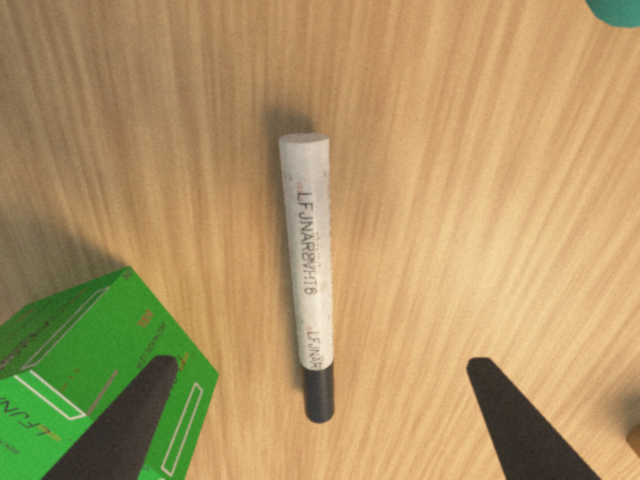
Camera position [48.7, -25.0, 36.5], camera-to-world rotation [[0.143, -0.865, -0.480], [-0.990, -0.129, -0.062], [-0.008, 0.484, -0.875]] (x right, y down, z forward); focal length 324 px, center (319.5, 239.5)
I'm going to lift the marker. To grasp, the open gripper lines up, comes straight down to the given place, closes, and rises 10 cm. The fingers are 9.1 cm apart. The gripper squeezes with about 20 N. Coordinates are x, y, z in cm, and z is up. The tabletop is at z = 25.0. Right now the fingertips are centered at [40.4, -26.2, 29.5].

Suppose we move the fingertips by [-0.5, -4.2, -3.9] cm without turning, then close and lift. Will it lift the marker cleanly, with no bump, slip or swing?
No

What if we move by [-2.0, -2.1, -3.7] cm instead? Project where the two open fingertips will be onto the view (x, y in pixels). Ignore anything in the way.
[260, 330] and [464, 331]
